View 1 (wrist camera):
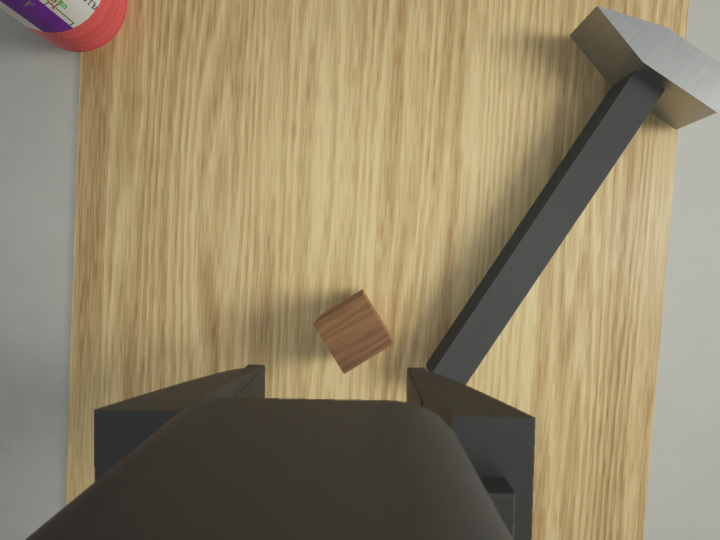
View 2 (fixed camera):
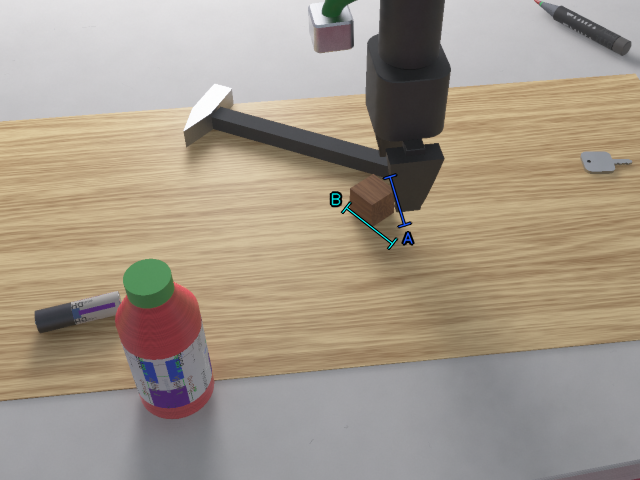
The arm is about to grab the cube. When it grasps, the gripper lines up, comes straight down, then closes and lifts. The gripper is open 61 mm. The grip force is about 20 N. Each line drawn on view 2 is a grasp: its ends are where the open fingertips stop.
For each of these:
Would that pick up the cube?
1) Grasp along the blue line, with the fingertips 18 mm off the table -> No.
